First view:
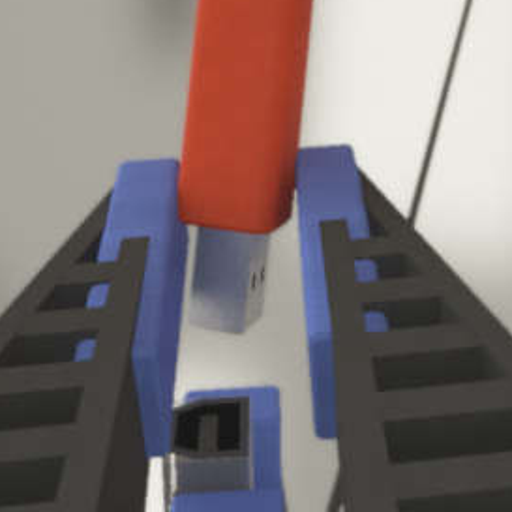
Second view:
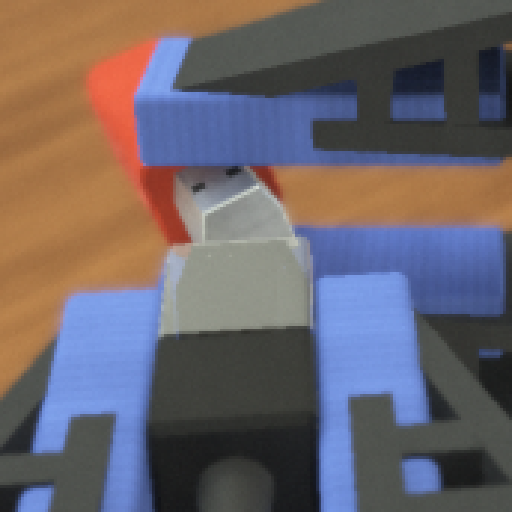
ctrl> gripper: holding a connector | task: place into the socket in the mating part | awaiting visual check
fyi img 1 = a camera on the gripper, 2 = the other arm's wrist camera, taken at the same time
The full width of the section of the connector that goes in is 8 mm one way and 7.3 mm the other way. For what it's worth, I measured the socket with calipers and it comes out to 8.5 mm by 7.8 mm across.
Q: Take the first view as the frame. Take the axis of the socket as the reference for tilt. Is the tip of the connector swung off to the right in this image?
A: No.

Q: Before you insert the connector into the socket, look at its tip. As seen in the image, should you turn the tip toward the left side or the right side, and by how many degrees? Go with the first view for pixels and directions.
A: The right side, 8 degrees

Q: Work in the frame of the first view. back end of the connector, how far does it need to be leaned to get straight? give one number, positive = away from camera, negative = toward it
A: -16°

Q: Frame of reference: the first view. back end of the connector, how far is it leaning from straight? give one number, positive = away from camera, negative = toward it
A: +16°

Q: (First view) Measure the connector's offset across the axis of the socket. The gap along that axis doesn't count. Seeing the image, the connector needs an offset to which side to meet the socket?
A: The left

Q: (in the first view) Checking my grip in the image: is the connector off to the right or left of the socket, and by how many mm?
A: Right, 2.3 mm

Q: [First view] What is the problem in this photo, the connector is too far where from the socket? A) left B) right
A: B
